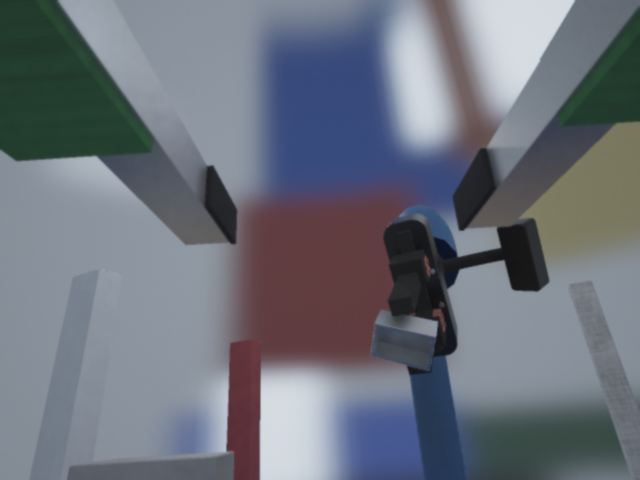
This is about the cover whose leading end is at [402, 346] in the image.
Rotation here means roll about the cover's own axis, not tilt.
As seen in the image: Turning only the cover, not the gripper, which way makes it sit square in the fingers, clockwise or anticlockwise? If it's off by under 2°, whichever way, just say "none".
anticlockwise
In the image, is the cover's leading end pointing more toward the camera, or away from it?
toward
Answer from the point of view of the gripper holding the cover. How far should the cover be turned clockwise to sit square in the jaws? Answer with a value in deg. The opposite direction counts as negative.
23
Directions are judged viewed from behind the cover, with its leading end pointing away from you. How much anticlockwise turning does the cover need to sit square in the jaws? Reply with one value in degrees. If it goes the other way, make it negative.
-23
